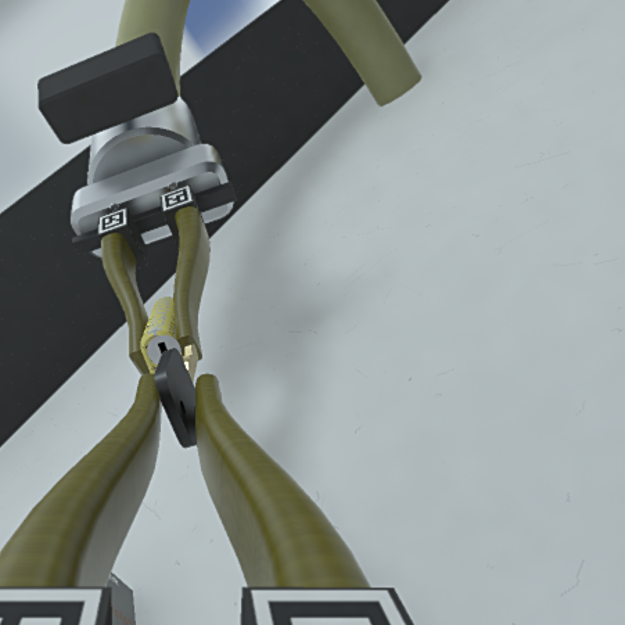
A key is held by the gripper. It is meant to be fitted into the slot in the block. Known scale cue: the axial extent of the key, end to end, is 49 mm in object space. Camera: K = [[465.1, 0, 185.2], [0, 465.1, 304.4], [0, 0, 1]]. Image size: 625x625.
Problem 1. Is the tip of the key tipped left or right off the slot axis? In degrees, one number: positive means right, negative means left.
4
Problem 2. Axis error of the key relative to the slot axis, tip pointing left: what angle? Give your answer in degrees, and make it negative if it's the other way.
-4
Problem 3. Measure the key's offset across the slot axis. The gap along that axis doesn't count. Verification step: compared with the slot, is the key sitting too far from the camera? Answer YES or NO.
NO
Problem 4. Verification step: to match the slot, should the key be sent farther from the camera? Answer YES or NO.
YES
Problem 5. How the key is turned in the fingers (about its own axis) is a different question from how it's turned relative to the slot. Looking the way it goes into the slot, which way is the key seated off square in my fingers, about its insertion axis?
Counterclockwise
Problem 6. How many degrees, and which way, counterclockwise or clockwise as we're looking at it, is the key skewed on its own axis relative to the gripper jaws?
22 degrees counterclockwise
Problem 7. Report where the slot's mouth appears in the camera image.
(164, 350)
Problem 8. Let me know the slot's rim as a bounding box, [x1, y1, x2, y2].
[157, 341, 170, 360]
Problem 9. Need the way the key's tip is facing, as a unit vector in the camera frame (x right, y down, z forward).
[0.11, -0.30, 0.95]
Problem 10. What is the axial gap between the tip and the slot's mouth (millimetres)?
5 mm
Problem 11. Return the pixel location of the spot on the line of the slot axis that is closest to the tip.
(162, 356)
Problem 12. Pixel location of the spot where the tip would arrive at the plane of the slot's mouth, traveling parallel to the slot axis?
(193, 342)
